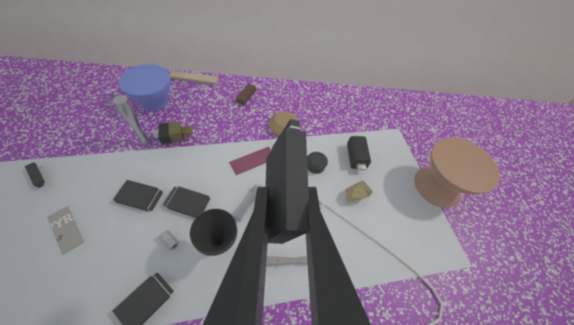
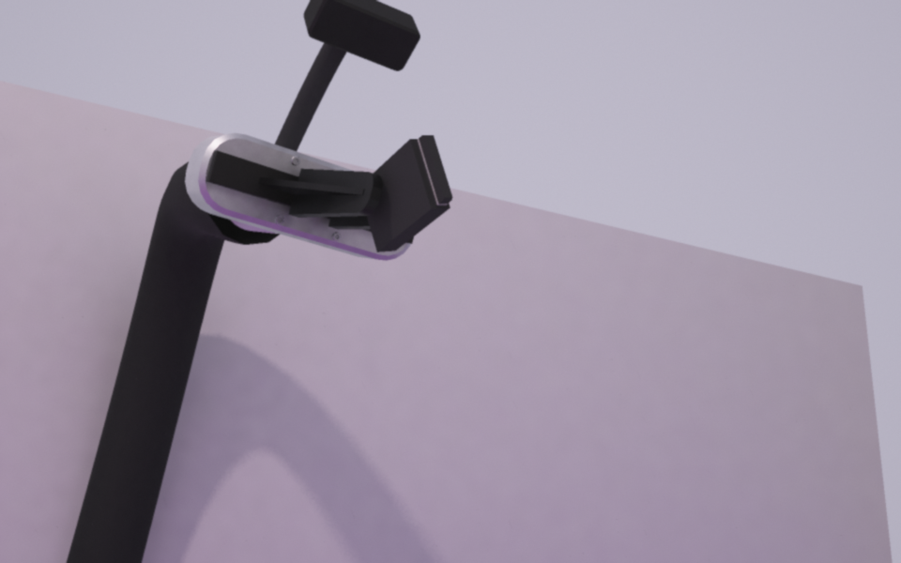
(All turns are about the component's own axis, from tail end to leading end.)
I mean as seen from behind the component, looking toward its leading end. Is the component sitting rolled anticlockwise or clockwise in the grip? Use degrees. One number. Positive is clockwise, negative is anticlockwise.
20
